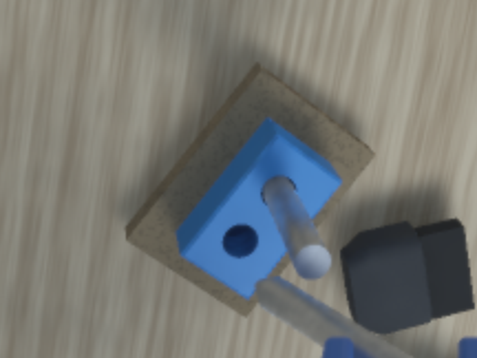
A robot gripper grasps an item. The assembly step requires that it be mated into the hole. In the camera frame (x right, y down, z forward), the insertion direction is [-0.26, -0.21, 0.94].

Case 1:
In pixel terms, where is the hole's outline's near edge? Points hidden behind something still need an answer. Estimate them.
(235, 225)
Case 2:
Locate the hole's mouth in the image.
(240, 241)
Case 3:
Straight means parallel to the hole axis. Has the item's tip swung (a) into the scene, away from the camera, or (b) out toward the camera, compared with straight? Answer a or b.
b
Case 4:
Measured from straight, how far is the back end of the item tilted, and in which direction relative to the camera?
16°, away from the camera
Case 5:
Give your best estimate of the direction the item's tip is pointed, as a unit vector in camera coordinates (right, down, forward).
[-0.71, -0.25, 0.66]
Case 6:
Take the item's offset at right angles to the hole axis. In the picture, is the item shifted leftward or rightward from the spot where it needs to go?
It's shifted rightward.
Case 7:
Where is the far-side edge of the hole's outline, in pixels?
(245, 256)
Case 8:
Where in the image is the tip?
(259, 284)
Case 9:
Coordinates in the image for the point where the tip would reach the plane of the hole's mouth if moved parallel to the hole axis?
(242, 237)
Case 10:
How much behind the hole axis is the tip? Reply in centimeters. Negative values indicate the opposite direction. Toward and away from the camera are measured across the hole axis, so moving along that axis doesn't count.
-0.06
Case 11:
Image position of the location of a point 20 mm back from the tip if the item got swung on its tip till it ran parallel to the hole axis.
(273, 328)
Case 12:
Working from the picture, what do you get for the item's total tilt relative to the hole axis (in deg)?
31
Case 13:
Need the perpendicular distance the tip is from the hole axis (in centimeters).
0.10
